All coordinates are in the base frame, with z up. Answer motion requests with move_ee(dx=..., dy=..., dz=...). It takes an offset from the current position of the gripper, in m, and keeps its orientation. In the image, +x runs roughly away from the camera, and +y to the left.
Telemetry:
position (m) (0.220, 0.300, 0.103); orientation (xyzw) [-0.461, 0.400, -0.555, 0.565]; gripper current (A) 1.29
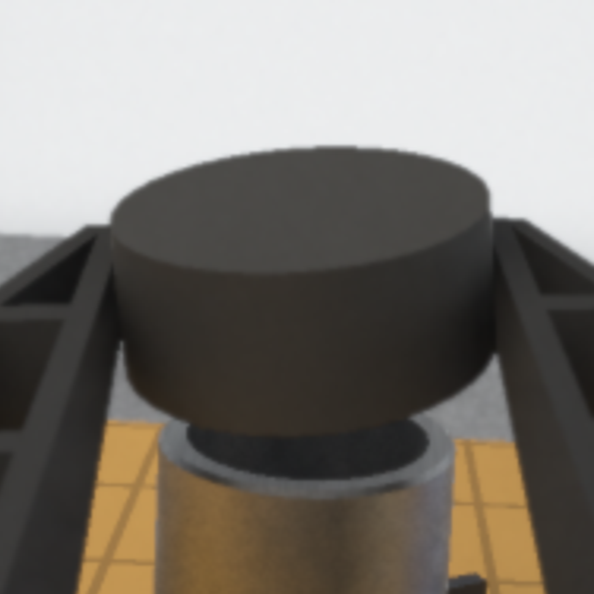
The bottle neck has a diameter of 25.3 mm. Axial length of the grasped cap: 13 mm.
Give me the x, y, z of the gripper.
(0.220, 0.300, 0.103)
